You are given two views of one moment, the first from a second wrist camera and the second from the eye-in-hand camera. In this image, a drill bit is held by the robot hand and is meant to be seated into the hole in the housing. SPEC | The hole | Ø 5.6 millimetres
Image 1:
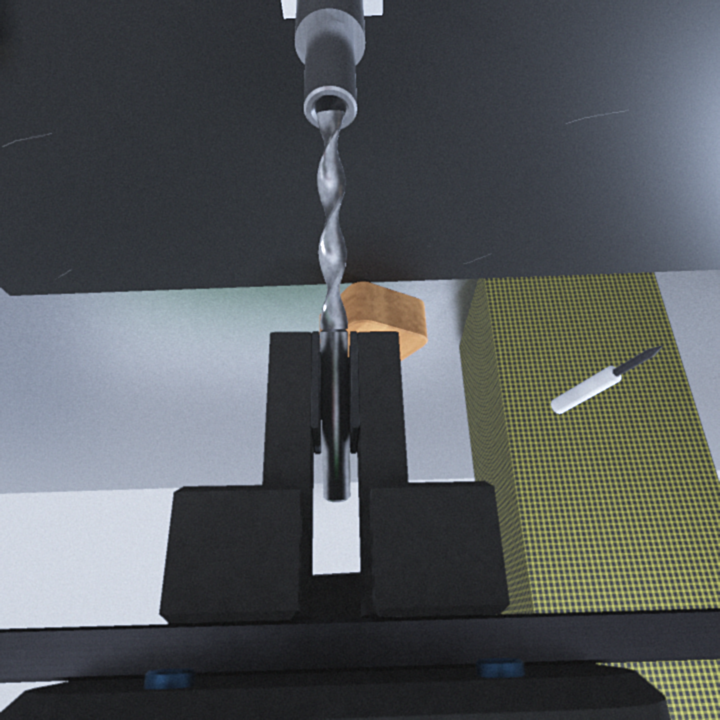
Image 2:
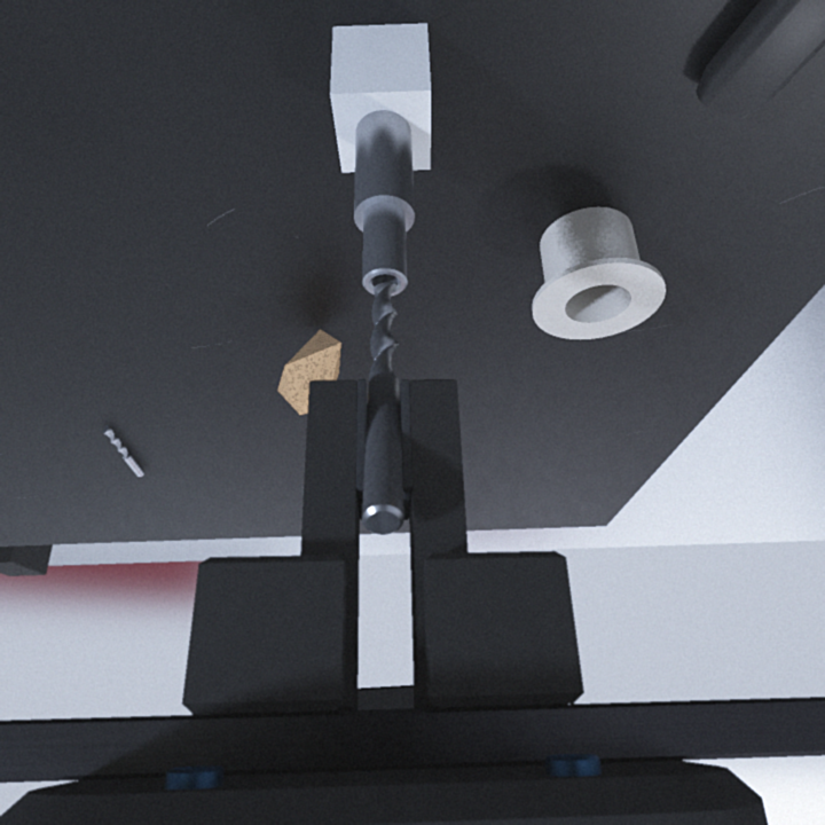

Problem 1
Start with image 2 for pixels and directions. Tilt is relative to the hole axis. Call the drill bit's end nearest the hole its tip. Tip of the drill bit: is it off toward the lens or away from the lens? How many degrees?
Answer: Away from the lens, 29°
